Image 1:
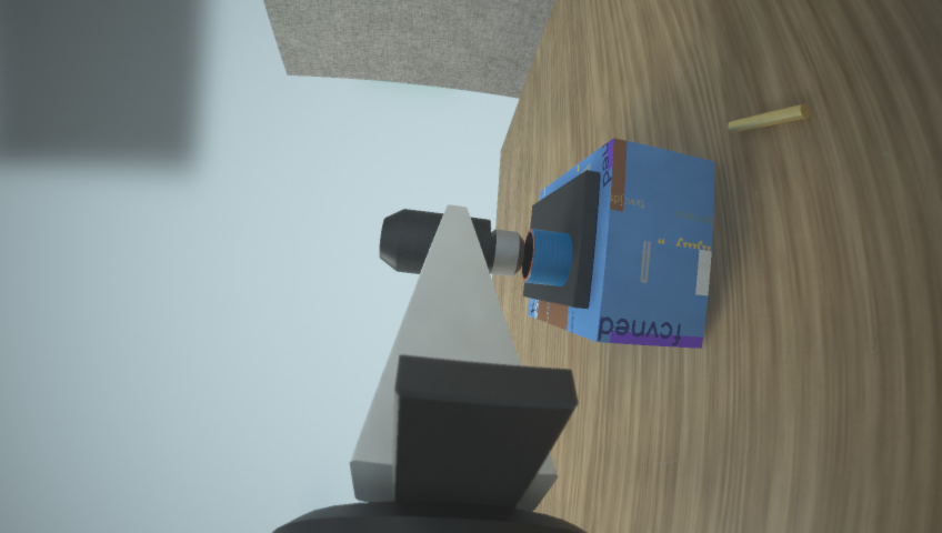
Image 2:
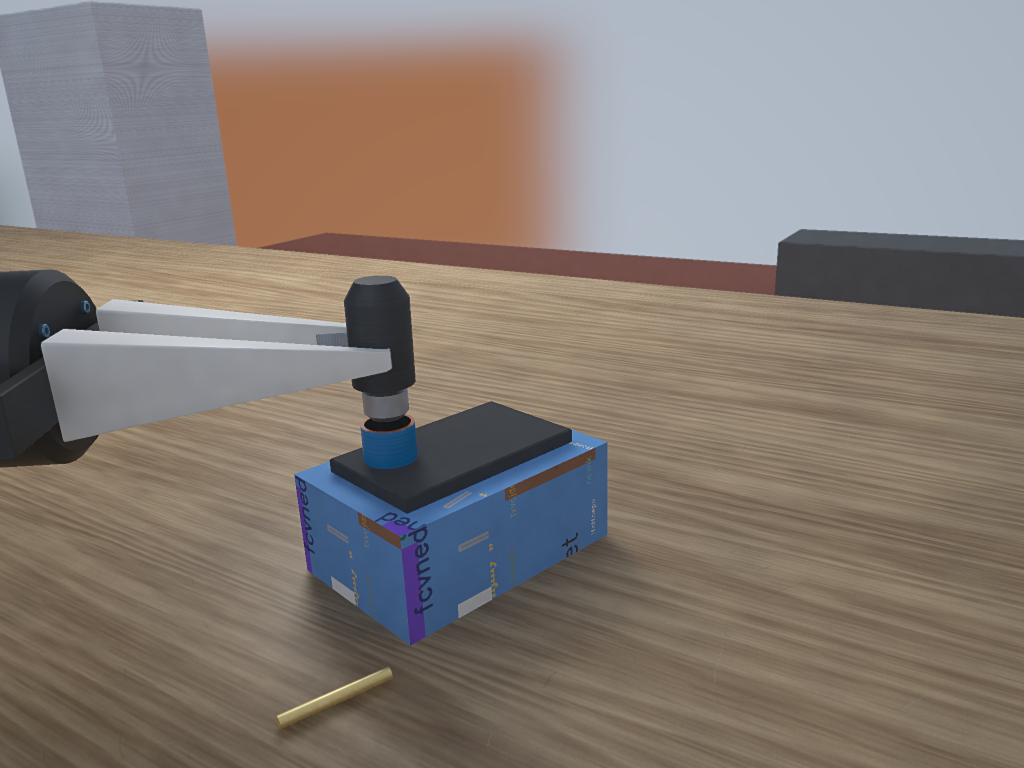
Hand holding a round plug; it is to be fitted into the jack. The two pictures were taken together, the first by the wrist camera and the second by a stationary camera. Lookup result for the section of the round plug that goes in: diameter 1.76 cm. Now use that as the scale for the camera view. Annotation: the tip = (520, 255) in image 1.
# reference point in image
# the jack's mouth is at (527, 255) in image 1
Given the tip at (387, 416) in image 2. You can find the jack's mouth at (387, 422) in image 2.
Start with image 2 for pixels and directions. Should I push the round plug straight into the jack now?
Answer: Yes. It's lined up and straight, so slide it straight in.
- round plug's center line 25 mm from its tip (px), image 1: (457, 247)
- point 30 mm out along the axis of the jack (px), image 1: (451, 246)
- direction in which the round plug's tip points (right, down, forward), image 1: [0.99, 0.12, 0.09]
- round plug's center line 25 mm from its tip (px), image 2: (381, 355)
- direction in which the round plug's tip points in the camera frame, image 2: [0.03, 0.94, 0.33]
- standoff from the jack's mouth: 3 mm
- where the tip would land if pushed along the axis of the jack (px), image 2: (387, 422)
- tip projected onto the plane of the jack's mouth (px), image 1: (527, 255)
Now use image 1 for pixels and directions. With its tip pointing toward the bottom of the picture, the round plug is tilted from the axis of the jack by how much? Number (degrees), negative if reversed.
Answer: 0.4
